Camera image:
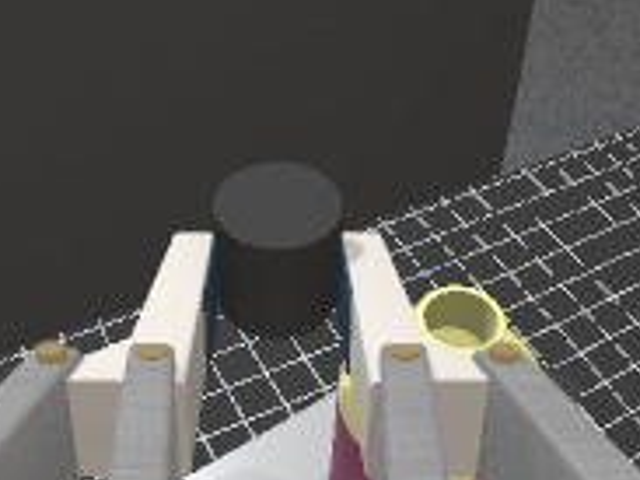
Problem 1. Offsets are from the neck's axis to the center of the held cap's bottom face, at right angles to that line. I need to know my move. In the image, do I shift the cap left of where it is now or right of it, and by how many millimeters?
Right of it, 40 mm
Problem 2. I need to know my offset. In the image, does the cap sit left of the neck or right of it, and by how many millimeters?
Left of it, 40 mm
